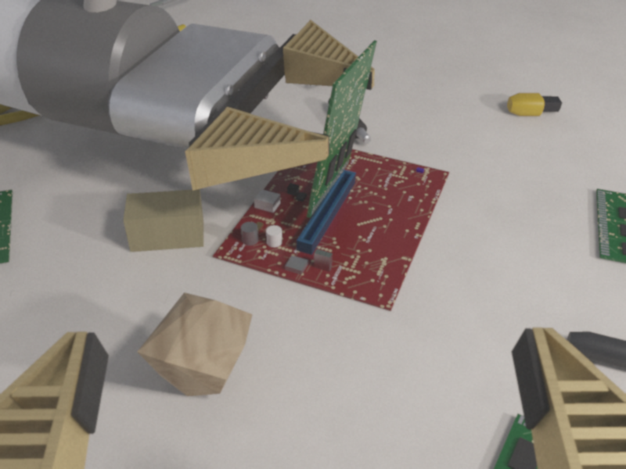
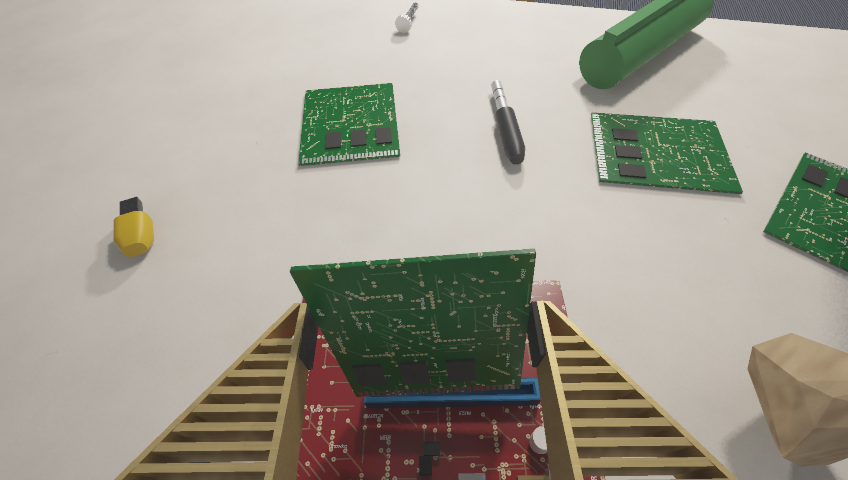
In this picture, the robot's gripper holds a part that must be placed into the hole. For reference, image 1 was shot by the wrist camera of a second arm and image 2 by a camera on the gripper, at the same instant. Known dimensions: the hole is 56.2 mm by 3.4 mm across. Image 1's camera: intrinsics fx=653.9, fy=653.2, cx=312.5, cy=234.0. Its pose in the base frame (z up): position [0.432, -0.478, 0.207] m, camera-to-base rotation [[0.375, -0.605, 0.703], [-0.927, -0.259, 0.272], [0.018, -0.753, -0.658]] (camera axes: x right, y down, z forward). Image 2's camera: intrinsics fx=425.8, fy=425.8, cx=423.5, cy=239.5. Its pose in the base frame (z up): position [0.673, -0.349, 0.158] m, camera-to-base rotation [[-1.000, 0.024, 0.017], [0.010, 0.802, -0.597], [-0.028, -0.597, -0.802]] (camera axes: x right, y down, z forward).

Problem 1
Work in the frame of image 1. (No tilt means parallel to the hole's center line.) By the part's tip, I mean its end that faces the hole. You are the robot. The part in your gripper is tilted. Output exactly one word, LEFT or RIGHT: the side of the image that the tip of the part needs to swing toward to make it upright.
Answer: RIGHT
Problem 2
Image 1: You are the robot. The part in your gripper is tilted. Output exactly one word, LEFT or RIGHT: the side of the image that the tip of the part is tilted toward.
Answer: LEFT
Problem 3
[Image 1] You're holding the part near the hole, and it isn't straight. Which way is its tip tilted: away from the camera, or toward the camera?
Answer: toward
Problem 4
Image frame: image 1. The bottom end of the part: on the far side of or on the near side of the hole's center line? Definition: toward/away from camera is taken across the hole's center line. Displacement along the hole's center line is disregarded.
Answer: Far side
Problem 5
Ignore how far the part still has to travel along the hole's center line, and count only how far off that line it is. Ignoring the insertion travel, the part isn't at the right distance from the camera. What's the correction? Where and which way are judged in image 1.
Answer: Bring it closer to the camera.
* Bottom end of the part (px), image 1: [328, 188]
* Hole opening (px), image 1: [328, 203]
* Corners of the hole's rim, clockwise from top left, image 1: [344, 171], [350, 173], [309, 239], [302, 237]
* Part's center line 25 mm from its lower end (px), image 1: [338, 144]
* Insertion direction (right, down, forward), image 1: [-0.02, 0.75, 0.66]
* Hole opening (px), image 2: [452, 390]
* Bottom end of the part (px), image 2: [436, 390]
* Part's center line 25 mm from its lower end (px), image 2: [429, 354]
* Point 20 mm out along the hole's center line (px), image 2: [453, 369]
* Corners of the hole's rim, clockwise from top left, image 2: [371, 386], [533, 383], [534, 393], [370, 396]
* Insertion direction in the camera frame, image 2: [0.03, 0.60, 0.80]
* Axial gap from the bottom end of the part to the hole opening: 5.1 mm
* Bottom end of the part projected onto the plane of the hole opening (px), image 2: [437, 395]
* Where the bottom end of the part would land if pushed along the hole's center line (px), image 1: [328, 196]
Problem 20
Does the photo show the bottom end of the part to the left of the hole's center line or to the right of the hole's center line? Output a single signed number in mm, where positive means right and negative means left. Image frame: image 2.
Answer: -5.1
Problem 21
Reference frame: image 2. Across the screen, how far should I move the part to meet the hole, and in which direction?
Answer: 5.1 mm to the right
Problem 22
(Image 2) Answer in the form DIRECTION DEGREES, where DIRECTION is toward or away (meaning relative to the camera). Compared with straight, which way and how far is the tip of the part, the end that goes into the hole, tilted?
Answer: toward 7
